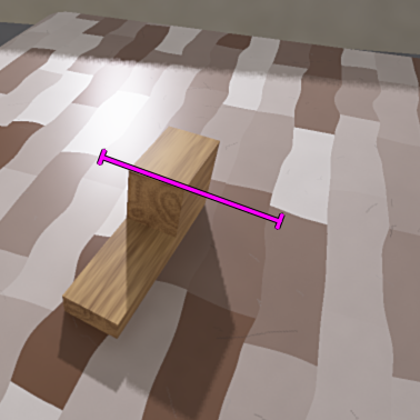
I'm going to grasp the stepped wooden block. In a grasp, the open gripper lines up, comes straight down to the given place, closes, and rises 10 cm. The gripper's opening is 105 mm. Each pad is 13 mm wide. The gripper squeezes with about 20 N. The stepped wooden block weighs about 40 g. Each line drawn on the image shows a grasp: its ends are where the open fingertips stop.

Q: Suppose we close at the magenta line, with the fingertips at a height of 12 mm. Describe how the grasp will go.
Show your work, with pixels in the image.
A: Open fingertips: [101, 157] and [279, 221]
Way in: clear.
The fingers overlap it by 29 mm from their tips.
Width at the pads: 27 mm
Once gripped, the pads press on it head-on.
Weight: about 40 g
Center of mass: [158, 209], 31 mm horizontally from the middle of where it's gripped
The pads can hold that.
Answer: It's held firmly, and lifts cleanly.
